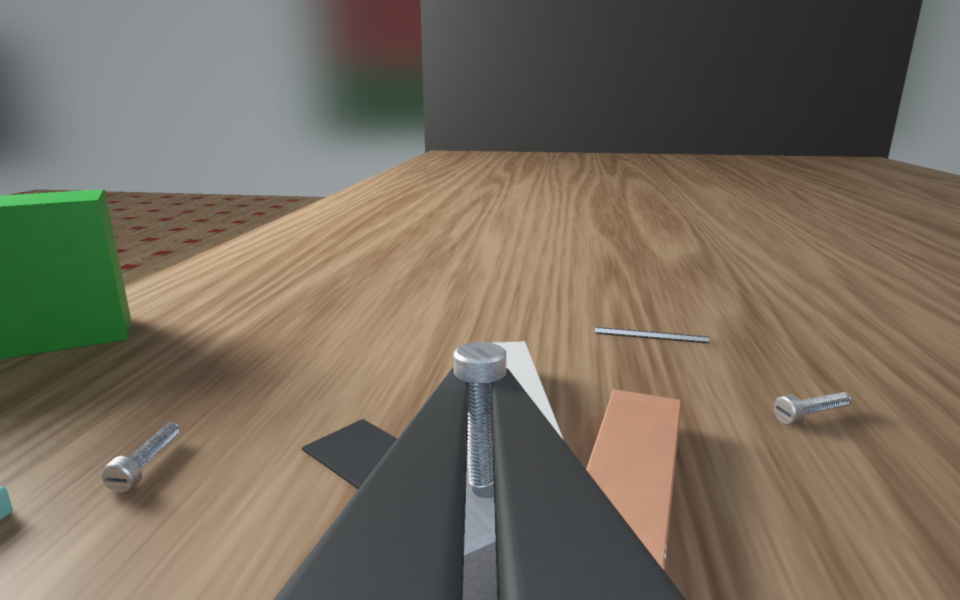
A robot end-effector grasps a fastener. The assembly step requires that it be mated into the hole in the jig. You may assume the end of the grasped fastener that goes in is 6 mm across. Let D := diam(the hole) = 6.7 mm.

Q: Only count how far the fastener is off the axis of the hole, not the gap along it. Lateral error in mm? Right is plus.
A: -1 mm

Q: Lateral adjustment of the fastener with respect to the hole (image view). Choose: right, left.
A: Right

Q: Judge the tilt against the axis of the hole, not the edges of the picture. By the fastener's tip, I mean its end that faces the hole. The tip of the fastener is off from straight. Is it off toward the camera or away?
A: toward
